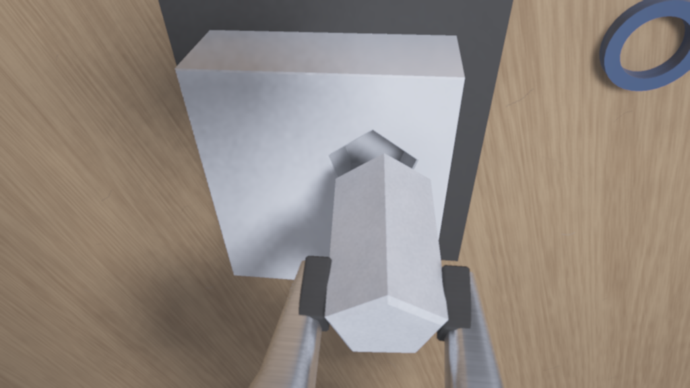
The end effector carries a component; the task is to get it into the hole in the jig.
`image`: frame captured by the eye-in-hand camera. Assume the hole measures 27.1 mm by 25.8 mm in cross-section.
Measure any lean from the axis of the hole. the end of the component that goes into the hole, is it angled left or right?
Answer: left
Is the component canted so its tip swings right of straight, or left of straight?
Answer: Left
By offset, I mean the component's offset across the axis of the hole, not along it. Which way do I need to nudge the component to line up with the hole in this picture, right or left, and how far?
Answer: Left, 4 mm
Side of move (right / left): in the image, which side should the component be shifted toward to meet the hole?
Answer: Left
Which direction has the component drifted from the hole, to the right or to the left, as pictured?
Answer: It has drifted to the right.
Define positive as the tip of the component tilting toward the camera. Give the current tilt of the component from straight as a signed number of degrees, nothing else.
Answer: 6
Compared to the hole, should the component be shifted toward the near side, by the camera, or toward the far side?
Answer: Toward the far side, 2 mm.
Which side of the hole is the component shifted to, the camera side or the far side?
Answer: The camera side, 2 mm.
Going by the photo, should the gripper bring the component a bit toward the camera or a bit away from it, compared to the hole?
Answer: A bit away from the camera, 2 mm.
